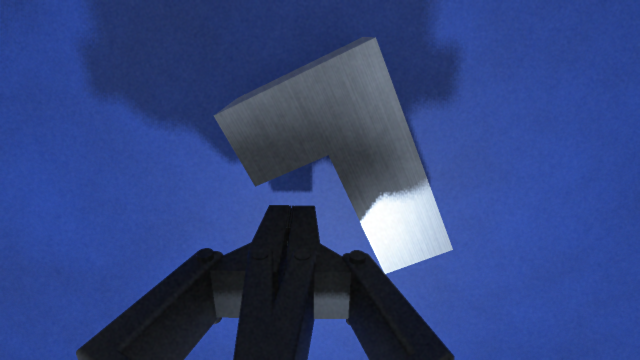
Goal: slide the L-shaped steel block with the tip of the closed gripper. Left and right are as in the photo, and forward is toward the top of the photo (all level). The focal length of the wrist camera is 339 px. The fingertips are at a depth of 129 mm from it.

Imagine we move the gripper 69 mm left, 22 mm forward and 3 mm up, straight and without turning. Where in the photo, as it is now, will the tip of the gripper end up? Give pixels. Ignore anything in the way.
(91, 173)

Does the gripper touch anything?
No

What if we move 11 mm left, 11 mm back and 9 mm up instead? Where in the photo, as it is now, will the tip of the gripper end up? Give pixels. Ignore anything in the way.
(261, 261)
